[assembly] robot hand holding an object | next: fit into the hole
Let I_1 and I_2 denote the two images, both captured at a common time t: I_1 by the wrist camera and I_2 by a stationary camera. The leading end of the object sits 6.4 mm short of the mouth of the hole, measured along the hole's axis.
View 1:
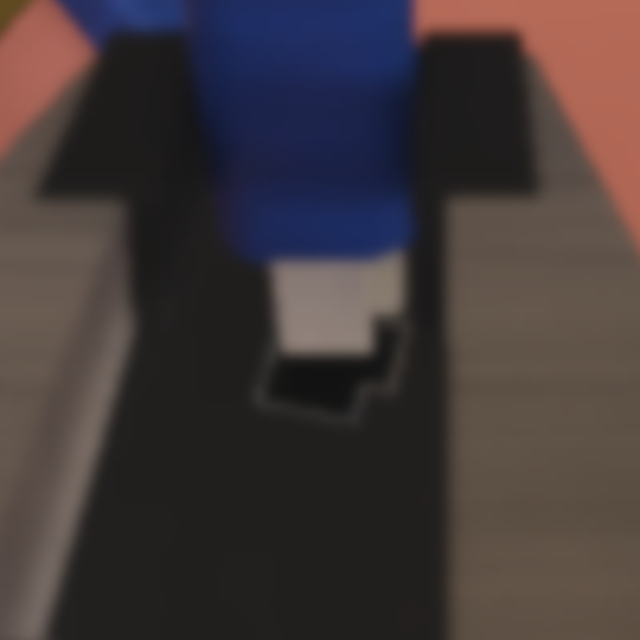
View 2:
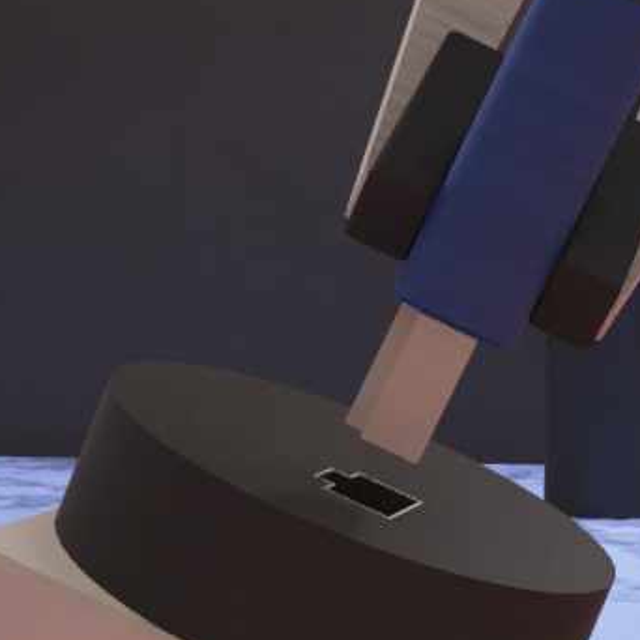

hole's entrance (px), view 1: x=324, y=342
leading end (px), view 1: x=330, y=288
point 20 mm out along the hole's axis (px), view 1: x=329, y=202
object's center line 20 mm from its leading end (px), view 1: x=317, y=142
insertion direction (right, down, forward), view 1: [-0.09, 0.61, 0.79]
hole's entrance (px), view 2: x=373, y=495
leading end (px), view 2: x=392, y=443
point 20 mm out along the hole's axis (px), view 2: x=443, y=325
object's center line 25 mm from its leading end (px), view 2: x=494, y=233
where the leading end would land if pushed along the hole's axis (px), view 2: x=370, y=496
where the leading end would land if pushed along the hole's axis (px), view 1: x=328, y=330
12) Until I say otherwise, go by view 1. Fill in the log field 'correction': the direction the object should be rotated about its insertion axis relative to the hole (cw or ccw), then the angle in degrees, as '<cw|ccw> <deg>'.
cw 12
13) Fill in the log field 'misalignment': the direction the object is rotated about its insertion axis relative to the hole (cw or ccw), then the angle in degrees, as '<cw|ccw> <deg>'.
ccw 12
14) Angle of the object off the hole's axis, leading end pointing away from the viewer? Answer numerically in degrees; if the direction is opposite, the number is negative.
1
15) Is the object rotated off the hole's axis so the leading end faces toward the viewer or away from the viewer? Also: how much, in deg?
1° away
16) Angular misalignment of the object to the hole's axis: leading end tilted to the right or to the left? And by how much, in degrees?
4° right
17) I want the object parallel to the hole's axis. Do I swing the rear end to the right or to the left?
right
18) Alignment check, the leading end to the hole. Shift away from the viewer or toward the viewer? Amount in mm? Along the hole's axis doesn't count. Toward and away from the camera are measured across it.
1 mm toward
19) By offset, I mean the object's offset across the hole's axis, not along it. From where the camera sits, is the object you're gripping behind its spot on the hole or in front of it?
Behind
